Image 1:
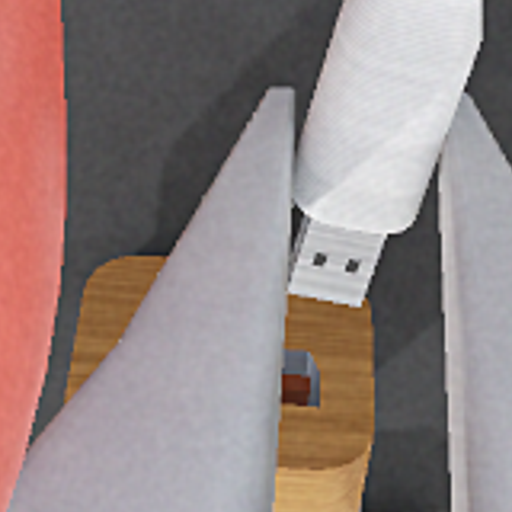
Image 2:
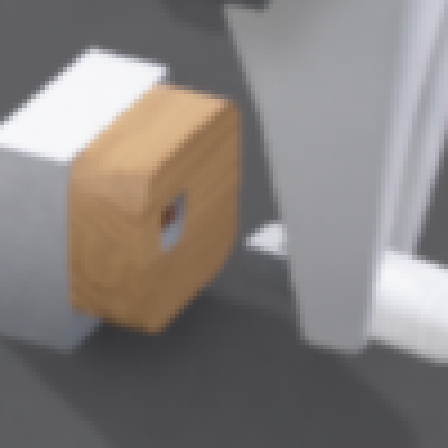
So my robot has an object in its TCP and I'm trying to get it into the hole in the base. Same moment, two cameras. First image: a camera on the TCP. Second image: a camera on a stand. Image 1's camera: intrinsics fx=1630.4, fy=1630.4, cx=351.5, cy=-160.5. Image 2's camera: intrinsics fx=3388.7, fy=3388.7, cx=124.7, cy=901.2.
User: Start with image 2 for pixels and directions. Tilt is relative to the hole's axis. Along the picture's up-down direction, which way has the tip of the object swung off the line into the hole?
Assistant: Upward
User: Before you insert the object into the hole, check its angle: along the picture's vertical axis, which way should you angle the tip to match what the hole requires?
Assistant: Down
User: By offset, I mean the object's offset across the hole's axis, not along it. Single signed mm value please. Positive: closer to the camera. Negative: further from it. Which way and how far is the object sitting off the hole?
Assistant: 2.4
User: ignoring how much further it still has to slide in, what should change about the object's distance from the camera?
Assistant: make it farther
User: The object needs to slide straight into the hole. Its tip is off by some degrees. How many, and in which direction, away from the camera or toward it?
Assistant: 6 degrees, away from the camera.
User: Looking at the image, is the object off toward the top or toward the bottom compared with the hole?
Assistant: It's off toward the bottom of the image.
